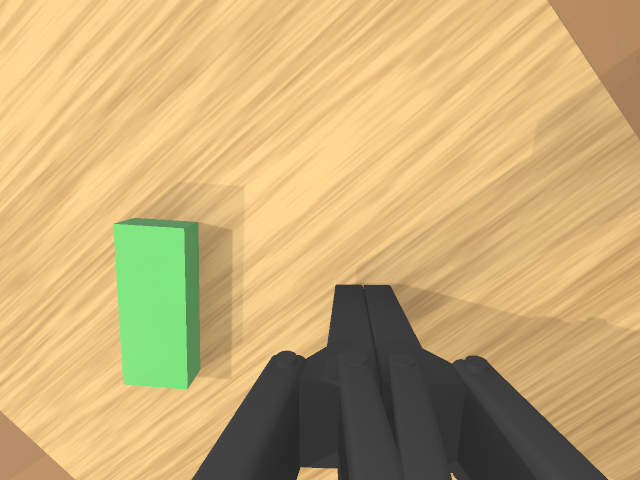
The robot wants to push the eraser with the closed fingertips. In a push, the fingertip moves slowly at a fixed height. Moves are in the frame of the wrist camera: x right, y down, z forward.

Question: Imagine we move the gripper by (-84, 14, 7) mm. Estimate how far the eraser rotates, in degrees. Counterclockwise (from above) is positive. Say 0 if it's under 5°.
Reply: -48

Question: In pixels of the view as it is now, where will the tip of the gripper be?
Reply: (136, 349)

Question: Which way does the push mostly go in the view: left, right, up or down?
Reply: left

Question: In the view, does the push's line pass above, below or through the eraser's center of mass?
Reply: Below it
